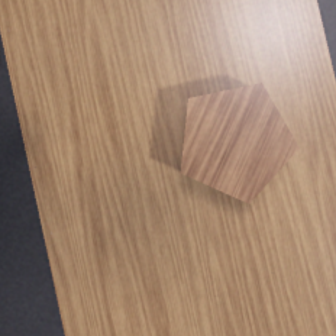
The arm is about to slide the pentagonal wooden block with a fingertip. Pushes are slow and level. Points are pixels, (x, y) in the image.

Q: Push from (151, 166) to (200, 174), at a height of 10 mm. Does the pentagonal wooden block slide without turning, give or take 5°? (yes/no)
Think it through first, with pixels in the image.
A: In the image, it goes mostly right.
The center of mass is at (235, 141).
The push's line passes below the center of mass.
Pushing right, below the center of mass, turns it counterclockwise.
Answer: no
